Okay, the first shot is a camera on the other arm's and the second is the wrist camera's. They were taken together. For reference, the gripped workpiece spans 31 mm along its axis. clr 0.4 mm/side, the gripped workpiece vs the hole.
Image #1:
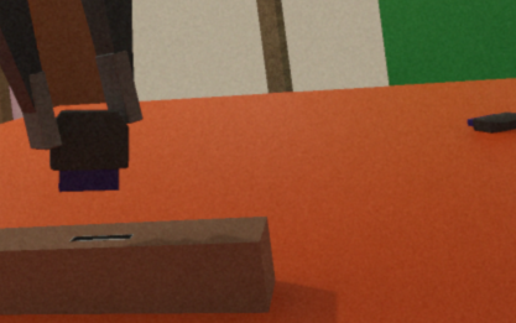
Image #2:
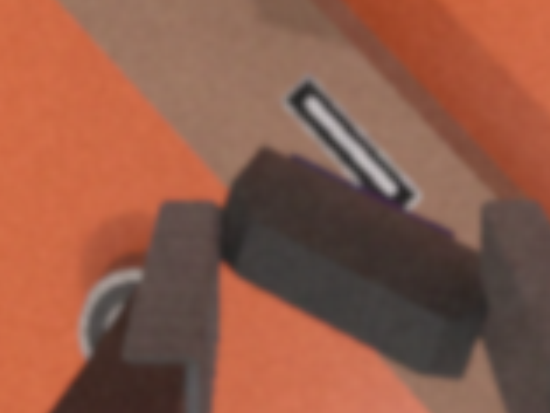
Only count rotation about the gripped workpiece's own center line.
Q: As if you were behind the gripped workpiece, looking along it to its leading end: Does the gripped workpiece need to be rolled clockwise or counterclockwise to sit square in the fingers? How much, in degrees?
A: counterclockwise, 22.6°

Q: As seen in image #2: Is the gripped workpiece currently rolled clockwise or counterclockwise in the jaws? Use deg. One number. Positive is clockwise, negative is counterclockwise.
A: 22.6

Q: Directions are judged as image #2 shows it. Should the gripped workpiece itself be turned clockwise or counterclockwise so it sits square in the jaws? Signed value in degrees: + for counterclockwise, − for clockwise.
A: 22.6

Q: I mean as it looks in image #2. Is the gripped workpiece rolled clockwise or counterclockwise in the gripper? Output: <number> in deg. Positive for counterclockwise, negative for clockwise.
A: -22.6
